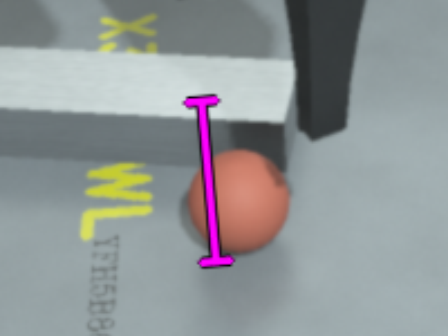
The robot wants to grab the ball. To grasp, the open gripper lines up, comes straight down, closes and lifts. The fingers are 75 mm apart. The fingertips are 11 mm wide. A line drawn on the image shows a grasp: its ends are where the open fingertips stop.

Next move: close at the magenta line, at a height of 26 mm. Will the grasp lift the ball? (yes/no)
no
